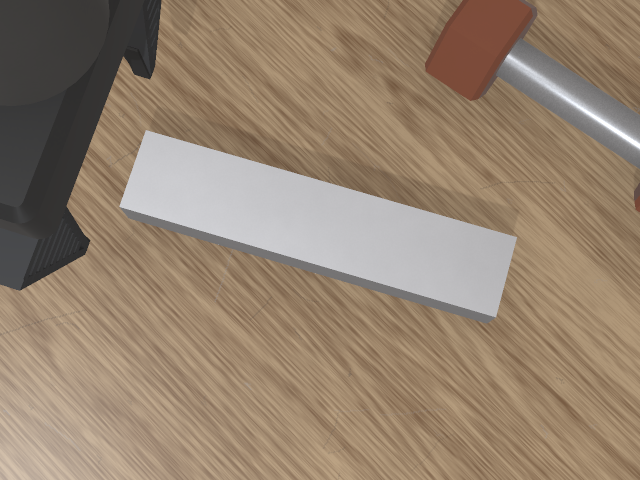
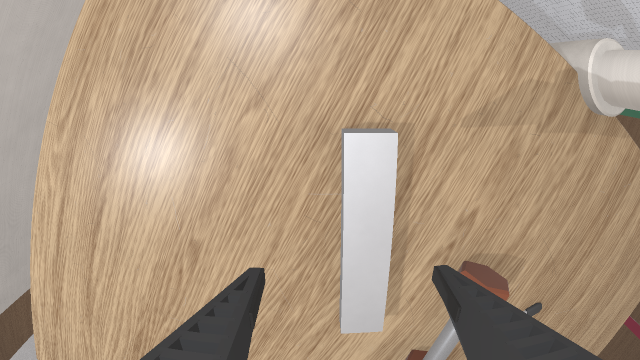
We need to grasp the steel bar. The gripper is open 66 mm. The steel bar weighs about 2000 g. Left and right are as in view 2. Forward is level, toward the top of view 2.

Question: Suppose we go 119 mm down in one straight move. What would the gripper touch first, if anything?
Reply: Nothing
